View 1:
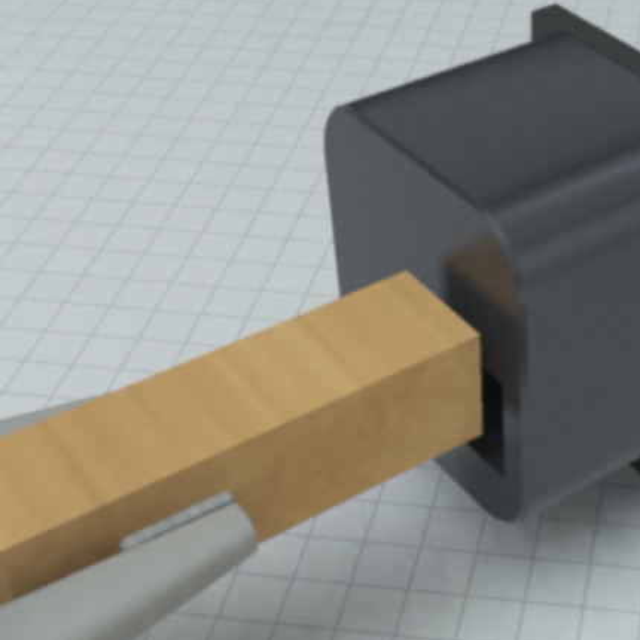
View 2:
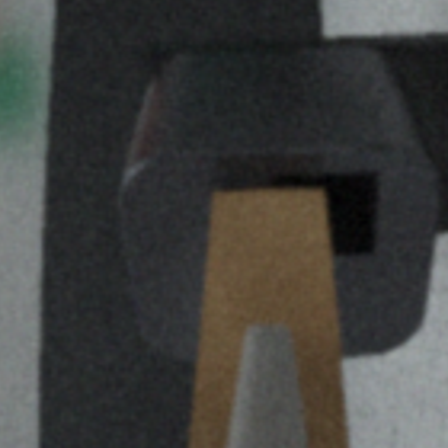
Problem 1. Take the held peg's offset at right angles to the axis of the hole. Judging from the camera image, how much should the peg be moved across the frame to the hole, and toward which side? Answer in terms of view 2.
10.6 mm toward the right
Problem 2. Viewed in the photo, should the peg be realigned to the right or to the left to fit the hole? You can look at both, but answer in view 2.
Right
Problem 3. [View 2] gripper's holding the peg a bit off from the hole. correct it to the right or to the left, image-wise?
to the right
